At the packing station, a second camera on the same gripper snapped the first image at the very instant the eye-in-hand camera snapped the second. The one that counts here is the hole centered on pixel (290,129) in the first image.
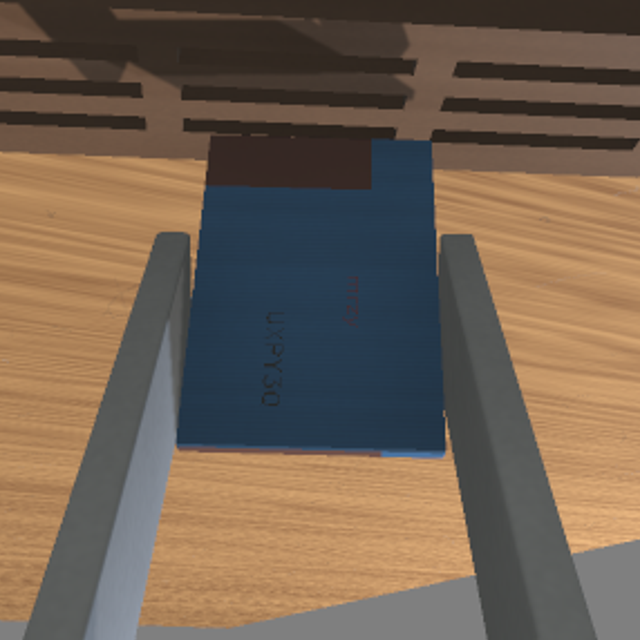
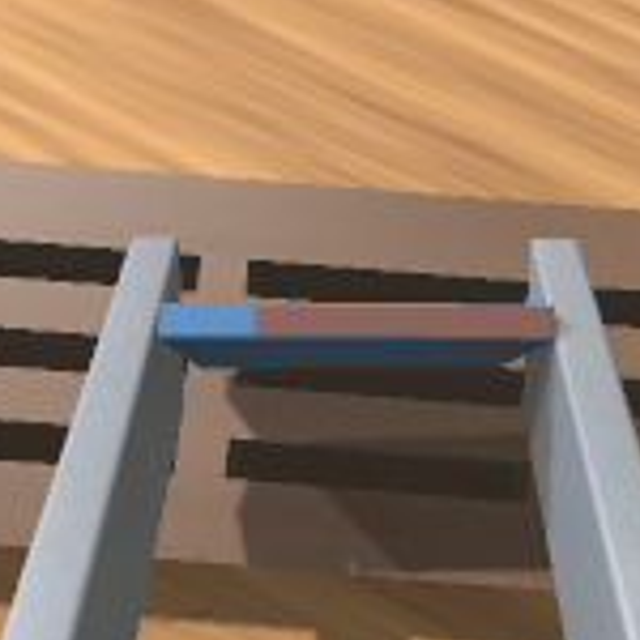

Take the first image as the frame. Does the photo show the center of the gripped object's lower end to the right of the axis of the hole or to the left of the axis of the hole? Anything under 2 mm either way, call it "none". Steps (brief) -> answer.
Leading end at [321, 141], hole at [290, 129]
Gap along the axis ≈ 4.8 mm
Pushed straight in, it lands at [321, 103]
Its miss has a component of 30.6 px to the right
Scale that way ≈ 8.72 px/mm
Offset = 30.6 / 8.72 = 3.5 mm
Answer: right
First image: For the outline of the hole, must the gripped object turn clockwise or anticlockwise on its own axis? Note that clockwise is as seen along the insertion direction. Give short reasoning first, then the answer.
Across its leading end, its midline runs from [211, 138] to [430, 144]
Matched to the hole, that would run from [211, 134] to [429, 148]
So it's rolled about 4° anticlockwise
Answer: clockwise
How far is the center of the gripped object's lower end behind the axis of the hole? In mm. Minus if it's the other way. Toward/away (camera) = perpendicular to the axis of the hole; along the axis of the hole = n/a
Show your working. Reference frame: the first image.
Leading end at [321, 141], hole at [290, 129]
Gap along the axis ≈ 4.8 mm
Pushed straight in, it lands at [321, 103]
Its miss has a component of 26.3 px toward the viewer
Scale that way ≈ 4.37 px/mm
Offset = 26.3 / 4.37 = 6.0 mm
Answer: -6.0
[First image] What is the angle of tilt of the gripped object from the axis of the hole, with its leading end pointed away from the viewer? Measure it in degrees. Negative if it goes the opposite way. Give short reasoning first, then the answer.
Leading end at [321, 141]
30 mm back along its center line: [311, 429]
If it were straight, that would be at [319, 431]
The difference has a component of 2.4 px toward the viewer
At about 2.71 px/mm, that's 2.4 / 2.71 = 0.9 mm
Its back end leans asin(0.9 / 30) = 2° that way, so its leading end points away from the viewer
Answer: +2
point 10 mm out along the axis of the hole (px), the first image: [288, 208]
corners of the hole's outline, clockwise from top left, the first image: [181, 118], [398, 127], [394, 140], [182, 131]
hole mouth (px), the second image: [390, 289]
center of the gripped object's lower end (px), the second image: [347, 355]
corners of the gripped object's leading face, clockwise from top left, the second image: [201, 341], [493, 343], [493, 369], [200, 368]
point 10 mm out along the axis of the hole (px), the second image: [393, 271]
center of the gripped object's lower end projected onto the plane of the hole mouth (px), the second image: [348, 361]
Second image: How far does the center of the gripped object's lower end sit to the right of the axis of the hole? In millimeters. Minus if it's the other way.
-3.6
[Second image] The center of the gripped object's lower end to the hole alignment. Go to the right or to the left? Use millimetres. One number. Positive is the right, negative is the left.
+3.6
